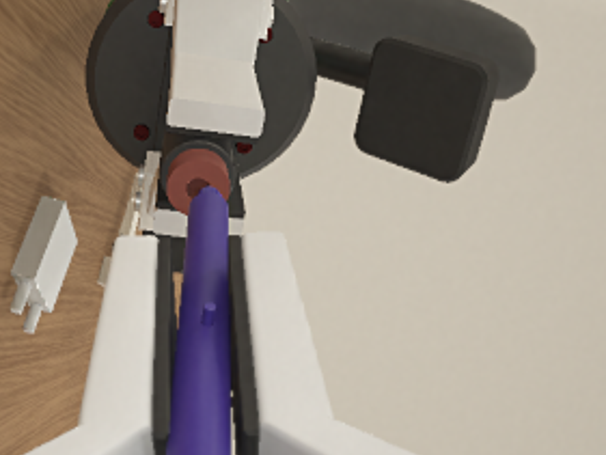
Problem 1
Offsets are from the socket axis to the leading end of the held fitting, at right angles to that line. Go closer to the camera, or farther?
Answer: Farther.

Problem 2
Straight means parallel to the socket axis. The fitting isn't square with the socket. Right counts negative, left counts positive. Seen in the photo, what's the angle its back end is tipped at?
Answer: 3°

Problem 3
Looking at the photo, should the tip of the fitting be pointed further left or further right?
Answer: It should be pointed further left.

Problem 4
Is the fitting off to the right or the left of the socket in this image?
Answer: The right
